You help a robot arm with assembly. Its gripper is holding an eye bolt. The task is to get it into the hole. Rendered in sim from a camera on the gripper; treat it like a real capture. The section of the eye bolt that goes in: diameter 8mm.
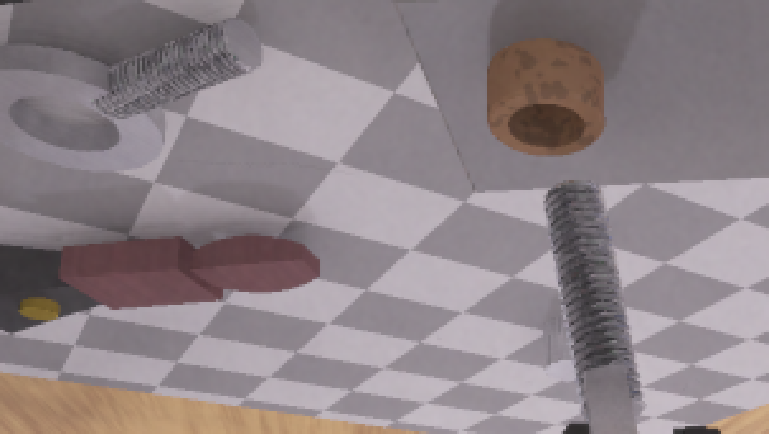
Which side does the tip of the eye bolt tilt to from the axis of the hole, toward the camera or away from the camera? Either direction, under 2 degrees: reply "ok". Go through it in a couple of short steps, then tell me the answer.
If it were straight, the eye bolt would be seen about 61° from end-on
It's seen about 57° from end-on
Its rear end leans 61 - 57 = 4° toward the camera, so its tip points away from the camera
So: away

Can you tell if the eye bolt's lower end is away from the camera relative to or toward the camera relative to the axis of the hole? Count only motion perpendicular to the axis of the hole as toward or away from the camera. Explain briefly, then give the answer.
Tip at (573, 196), hole at (546, 126)
Gap along the axis ≈ 2.8 mm
Pushed straight in, it lands at (572, 177)
Its miss has a component of 50.2 px away from the camera
Scale that way ≈ 4.46 px/mm
Offset = 50.2 / 4.46 = 11.3 mm
So: away

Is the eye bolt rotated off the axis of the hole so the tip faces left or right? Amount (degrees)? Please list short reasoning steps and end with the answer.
Tip at (573, 196)
30 mm back along its center line: (613, 412)
If it were straight, that would be at (577, 421)
The difference has a component of 36.1 px right
At about 8.33 px/mm, that's 36.1 / 8.33 = 4.3 mm
Its rear end leans asin(4.3 / 30) = 8° that way, so its tip points left
So: 8 degrees left
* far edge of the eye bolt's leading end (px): (573, 212)
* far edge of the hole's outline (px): (547, 147)
